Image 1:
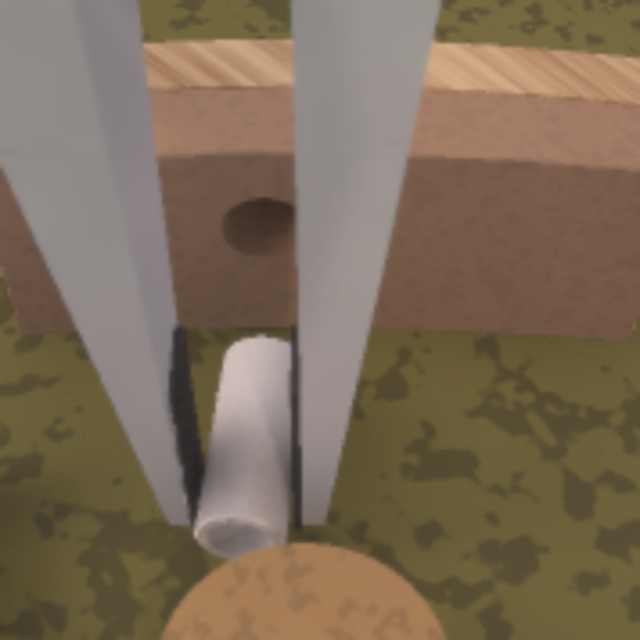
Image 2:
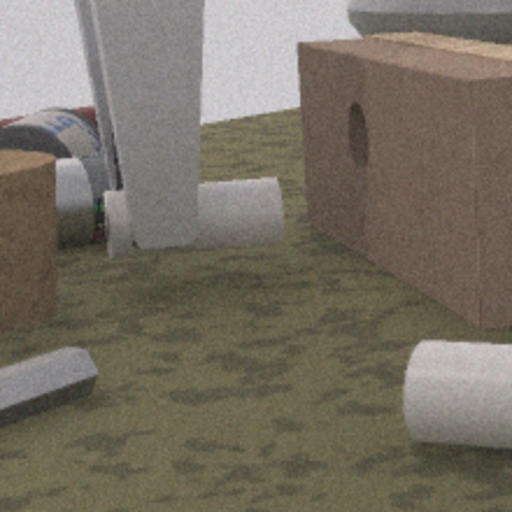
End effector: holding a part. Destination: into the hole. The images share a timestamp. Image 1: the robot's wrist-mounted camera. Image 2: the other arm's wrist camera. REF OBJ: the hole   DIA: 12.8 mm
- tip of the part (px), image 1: (266, 363)
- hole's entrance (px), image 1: (265, 228)
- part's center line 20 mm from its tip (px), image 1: (249, 474)
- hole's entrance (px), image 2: (358, 136)
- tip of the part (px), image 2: (278, 210)
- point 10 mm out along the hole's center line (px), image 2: (306, 141)
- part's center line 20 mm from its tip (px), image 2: (167, 220)
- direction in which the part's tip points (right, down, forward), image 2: [0.95, -0.09, 0.29]
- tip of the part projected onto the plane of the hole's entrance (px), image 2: (362, 202)
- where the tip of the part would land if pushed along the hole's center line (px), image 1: (269, 284)
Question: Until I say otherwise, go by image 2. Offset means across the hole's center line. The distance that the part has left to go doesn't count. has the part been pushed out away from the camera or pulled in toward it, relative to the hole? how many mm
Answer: pushed out away from the camera, 1.7 mm
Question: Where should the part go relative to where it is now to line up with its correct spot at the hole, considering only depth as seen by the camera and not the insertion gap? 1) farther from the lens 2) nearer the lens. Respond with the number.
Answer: 2
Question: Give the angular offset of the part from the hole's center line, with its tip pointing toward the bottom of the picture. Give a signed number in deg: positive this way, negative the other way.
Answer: 1
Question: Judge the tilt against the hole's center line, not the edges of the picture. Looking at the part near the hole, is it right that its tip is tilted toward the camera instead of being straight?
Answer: Yes
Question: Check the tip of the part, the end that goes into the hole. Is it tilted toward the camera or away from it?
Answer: Toward the camera
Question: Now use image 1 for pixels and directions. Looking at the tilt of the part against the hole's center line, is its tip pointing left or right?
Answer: right
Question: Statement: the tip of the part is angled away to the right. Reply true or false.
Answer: true
